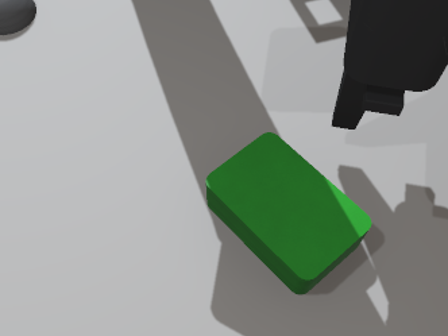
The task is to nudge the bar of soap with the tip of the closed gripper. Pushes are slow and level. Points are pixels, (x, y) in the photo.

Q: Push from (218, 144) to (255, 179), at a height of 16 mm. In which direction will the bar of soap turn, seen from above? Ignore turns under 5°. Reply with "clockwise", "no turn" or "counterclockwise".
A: no turn
